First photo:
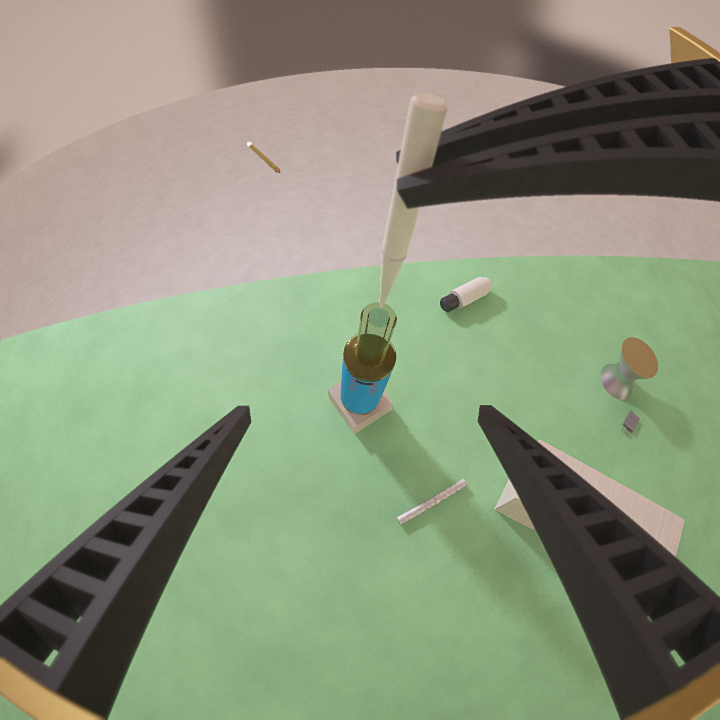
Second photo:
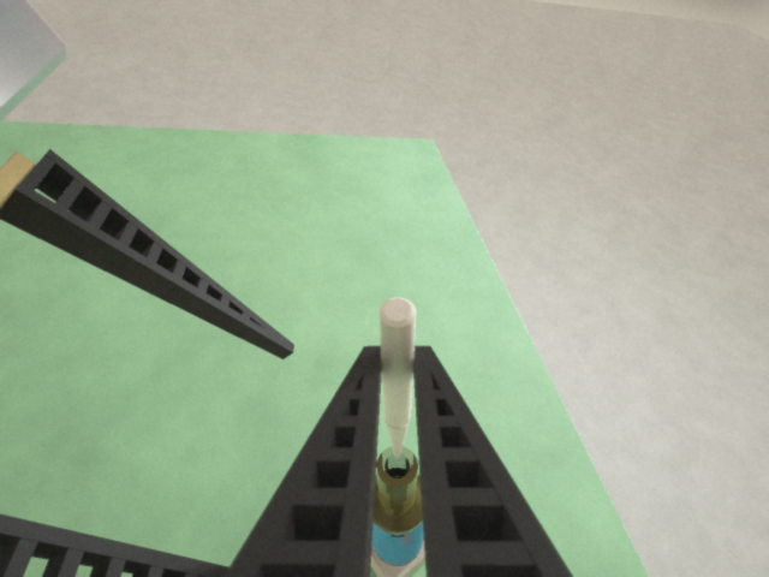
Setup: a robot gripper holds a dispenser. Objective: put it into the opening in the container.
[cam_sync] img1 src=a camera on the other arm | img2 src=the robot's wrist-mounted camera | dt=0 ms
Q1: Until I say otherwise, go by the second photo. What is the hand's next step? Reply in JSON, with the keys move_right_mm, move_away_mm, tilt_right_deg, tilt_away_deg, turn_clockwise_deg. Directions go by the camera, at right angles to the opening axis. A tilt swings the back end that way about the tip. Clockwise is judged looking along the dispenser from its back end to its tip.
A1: {"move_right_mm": 0.0, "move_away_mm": 0.0, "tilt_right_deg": 0, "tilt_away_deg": 0, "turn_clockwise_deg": 0}
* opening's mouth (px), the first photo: (378, 317)
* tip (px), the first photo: (381, 306)
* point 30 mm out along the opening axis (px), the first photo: (389, 273)
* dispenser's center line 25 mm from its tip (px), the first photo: (390, 267)
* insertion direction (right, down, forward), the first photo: [-0.07, 0.40, 0.92]
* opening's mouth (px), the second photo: (397, 465)
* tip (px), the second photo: (397, 456)
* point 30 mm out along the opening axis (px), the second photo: (397, 431)
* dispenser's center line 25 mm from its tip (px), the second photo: (397, 427)
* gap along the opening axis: 8.8 mm
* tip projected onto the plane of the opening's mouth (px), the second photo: (397, 465)
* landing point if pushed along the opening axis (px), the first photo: (378, 317)
